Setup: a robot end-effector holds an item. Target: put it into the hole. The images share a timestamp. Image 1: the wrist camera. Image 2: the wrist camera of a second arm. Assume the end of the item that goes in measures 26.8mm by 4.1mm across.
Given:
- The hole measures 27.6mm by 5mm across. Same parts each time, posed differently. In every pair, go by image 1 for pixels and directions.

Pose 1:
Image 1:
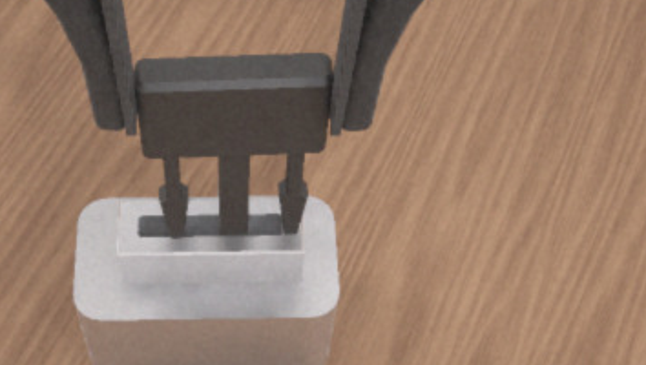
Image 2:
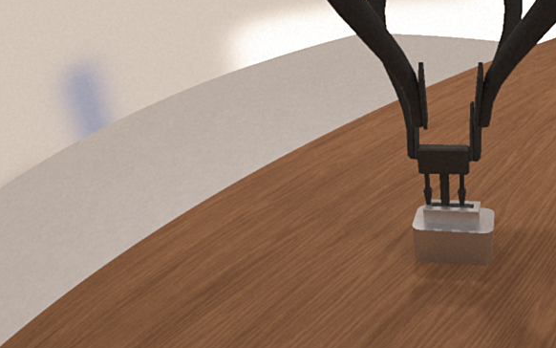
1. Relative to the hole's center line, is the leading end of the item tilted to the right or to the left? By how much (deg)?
left, 0.1°
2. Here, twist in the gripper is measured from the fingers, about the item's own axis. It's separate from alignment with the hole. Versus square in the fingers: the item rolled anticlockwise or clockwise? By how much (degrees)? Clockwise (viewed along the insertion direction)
anticlockwise, 2.7°
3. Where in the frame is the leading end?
(233, 227)
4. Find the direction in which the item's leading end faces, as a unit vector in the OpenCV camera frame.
[0.00, 0.48, 0.88]

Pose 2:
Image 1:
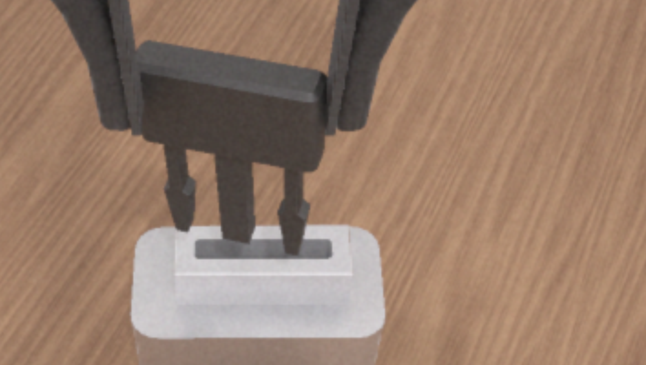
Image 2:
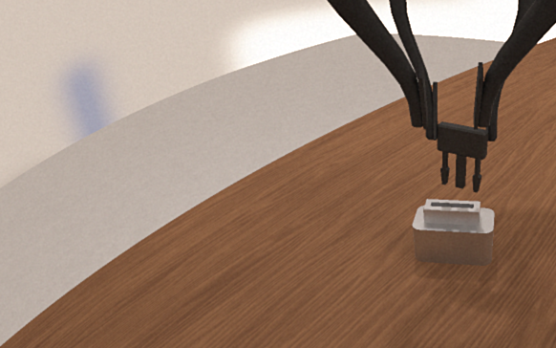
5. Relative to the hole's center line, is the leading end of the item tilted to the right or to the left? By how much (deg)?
right, 2.3°
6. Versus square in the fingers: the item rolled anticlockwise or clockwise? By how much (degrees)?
clockwise, 17.2°
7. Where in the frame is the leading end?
(238, 234)
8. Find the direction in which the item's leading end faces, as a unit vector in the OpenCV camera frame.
[0.05, 0.53, 0.85]

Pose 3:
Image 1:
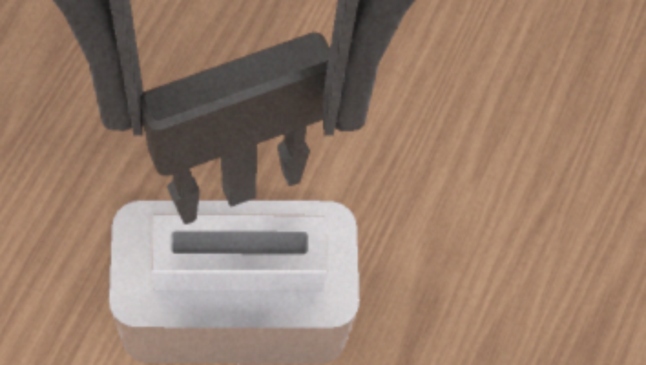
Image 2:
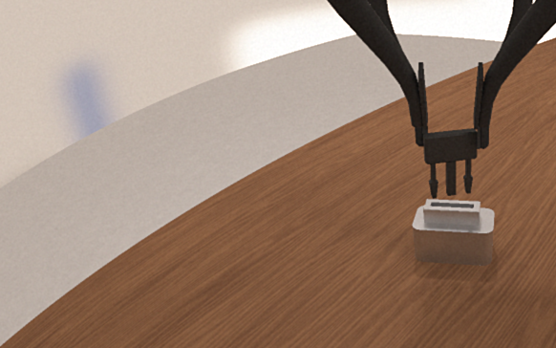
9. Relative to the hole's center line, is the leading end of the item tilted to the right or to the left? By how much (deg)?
right, 0.8°
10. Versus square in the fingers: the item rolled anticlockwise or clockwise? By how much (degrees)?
anticlockwise, 21.7°
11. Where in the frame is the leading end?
(239, 194)
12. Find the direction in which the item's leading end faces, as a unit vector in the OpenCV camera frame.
[0.01, 0.28, 0.96]

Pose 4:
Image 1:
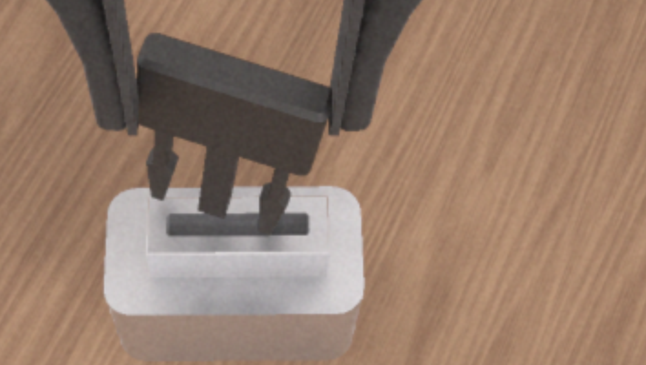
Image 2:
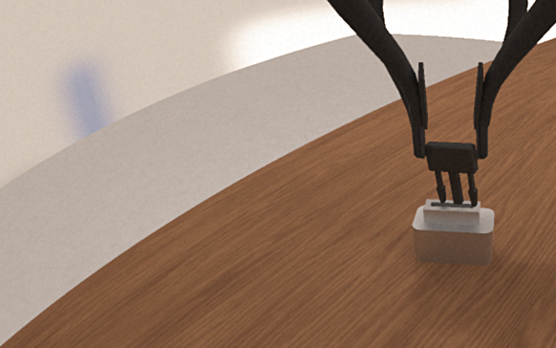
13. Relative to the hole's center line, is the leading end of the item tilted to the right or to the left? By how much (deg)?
left, 7.4°
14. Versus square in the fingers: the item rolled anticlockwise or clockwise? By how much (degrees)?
clockwise, 16.5°
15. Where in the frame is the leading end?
(213, 207)
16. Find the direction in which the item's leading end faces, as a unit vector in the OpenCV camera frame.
[-0.10, 0.36, 0.93]

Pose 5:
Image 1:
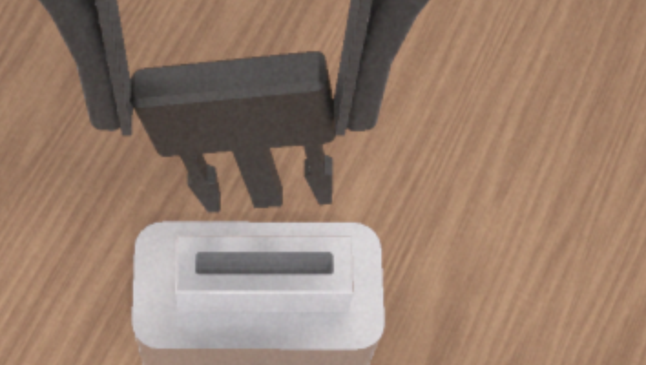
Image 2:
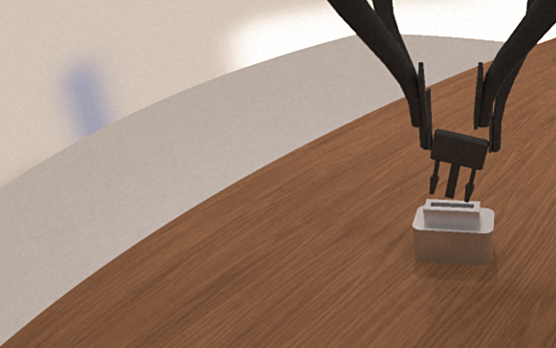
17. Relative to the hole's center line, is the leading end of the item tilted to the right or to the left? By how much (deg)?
right, 11.4°
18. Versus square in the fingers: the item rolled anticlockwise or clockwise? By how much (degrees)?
clockwise, 1.2°
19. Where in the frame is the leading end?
(268, 198)
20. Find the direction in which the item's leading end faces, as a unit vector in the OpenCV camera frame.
[0.20, 0.31, 0.93]
